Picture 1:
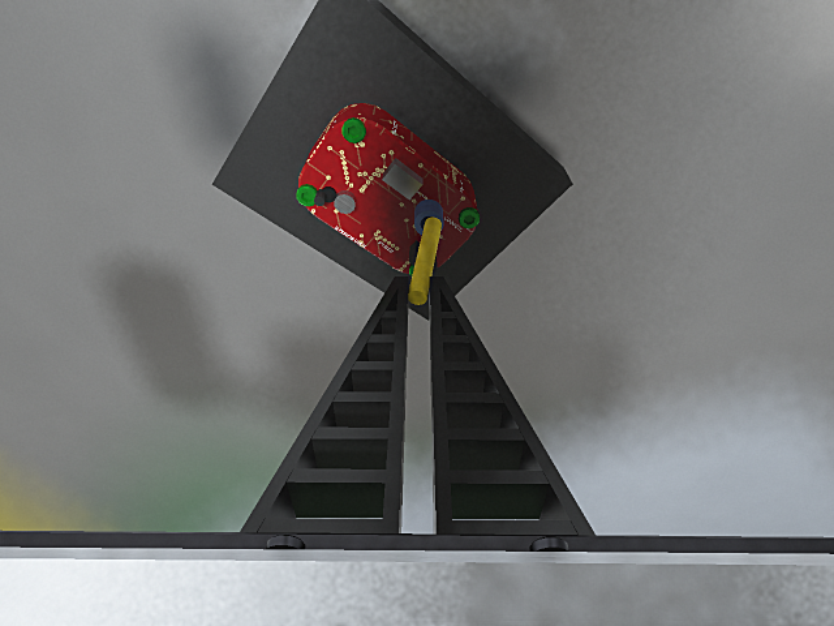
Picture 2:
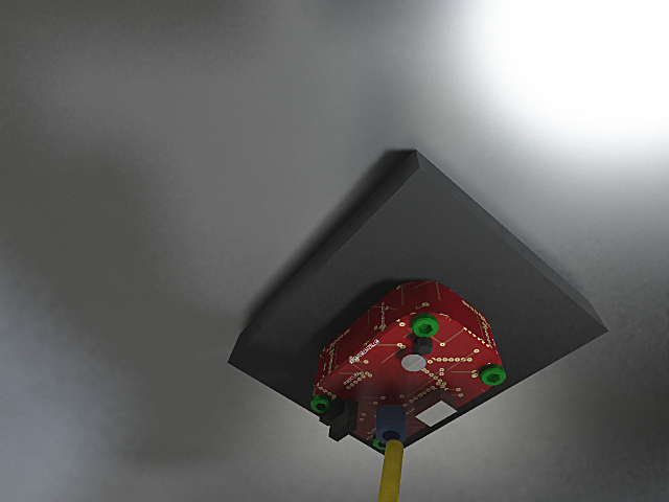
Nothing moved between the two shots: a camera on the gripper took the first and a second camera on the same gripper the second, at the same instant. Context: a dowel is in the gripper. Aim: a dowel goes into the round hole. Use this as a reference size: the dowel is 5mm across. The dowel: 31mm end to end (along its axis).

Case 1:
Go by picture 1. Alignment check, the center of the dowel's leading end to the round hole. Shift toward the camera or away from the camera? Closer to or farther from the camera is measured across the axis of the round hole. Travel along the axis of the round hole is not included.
Away
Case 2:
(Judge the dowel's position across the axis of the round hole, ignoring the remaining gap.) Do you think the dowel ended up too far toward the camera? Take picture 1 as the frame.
Yes
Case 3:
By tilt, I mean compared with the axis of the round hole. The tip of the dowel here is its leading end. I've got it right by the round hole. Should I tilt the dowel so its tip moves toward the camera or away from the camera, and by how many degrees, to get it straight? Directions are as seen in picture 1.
Tip away from the camera, 8°
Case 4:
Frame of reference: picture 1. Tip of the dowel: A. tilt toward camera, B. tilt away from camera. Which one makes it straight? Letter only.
B
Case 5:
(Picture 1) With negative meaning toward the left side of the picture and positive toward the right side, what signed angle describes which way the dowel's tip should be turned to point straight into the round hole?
-9°
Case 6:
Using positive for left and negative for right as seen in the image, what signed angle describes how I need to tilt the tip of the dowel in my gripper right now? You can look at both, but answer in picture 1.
9°
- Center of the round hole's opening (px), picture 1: x=429, y=224
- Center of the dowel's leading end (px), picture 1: x=433, y=224
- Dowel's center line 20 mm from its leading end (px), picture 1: x=423, y=269
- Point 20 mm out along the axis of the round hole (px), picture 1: x=429, y=260
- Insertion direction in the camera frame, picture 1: [0.01, -0.62, 0.78]
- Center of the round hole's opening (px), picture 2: x=391, y=436
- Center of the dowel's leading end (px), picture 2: x=394, y=446
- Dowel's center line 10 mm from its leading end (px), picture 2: x=390, y=477
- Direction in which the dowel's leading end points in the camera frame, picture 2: [0.24, -0.38, 0.89]
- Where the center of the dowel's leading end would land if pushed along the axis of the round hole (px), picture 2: x=394, y=439
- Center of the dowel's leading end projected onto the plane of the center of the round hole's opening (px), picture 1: x=433, y=220
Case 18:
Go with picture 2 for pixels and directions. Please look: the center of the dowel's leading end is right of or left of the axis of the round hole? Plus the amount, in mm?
Right, 1.0 mm
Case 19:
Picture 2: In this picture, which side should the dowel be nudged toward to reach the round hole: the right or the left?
It should be nudged toward the left.
